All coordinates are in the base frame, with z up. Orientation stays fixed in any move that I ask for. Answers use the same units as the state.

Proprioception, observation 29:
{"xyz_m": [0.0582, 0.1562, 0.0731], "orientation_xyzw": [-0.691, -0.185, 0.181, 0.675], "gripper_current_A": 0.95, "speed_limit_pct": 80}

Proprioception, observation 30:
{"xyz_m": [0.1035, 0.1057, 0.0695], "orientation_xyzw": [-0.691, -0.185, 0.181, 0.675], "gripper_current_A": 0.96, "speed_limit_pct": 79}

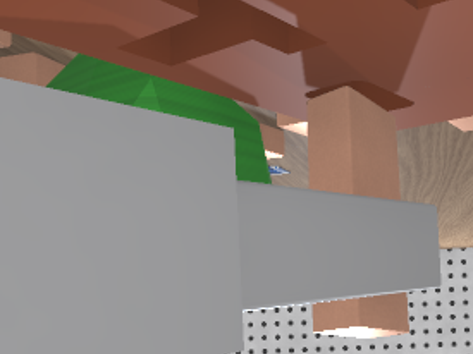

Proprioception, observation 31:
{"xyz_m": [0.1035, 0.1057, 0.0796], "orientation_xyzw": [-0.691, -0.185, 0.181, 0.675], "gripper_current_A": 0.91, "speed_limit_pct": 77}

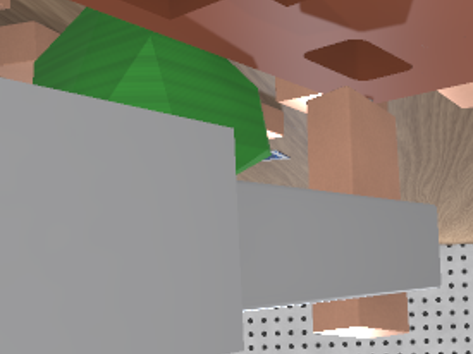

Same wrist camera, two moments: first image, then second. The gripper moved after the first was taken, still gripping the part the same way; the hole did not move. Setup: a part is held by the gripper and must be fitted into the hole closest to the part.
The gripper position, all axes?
[0.1035, 0.1057, 0.0796]
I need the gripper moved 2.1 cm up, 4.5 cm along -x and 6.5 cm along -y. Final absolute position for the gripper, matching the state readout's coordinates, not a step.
[0.0585, 0.0407, 0.1006]
